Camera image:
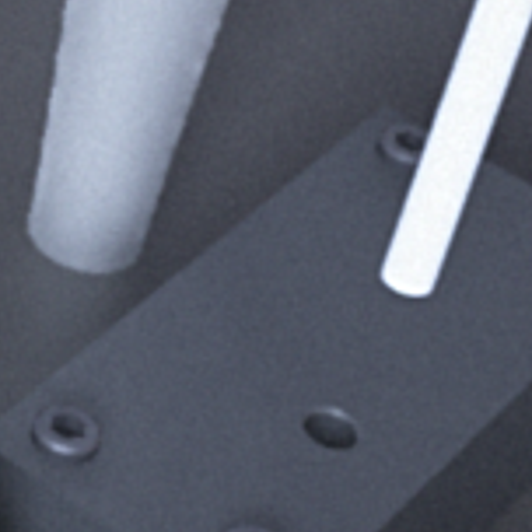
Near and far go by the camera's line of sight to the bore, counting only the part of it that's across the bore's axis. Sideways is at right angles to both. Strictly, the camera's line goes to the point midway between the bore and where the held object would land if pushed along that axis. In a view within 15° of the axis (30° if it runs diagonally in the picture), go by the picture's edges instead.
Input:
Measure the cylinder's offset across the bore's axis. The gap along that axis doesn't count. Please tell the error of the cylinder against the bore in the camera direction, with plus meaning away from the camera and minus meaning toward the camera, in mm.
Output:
-1.6 mm
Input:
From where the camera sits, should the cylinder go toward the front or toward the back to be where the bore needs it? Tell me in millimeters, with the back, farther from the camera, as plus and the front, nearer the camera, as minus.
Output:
+1.6 mm
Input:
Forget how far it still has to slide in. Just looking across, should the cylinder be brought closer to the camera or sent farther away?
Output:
farther away
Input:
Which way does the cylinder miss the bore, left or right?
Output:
right
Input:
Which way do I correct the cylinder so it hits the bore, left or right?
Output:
left
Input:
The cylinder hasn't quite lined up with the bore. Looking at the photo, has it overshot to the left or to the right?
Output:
It has overshot to the right.
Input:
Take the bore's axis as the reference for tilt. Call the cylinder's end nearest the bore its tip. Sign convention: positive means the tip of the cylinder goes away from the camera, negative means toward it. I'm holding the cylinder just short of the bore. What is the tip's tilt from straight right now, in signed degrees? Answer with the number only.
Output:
-7.8
